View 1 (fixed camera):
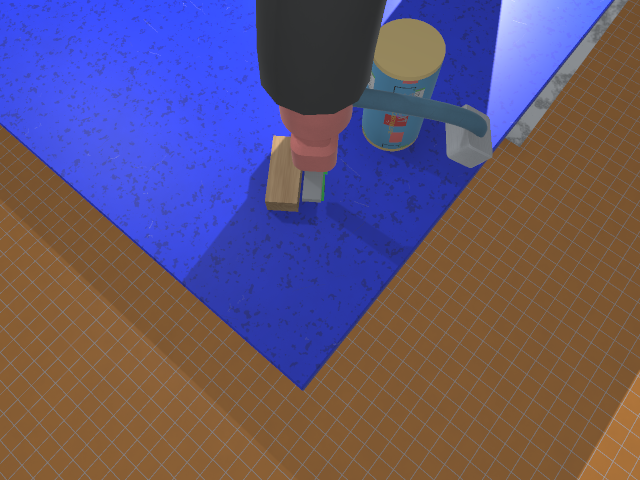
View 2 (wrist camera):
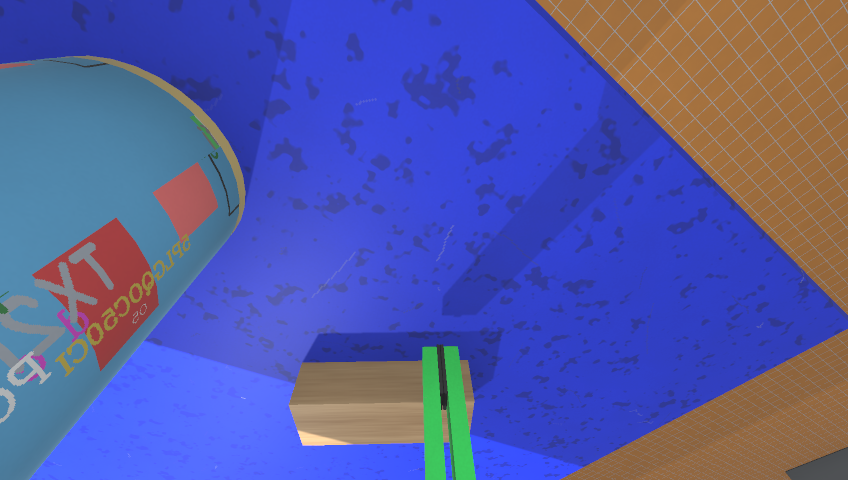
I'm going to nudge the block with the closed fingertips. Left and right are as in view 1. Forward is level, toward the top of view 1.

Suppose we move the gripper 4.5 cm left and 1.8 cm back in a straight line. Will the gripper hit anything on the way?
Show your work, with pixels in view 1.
Path of the gripper's tip: (319, 195) to (275, 211)
Height above the table: 1.3 cm to 1.3 cm
After 1.9 cm, a finger hits the block at (297, 199).
Answer: Yes
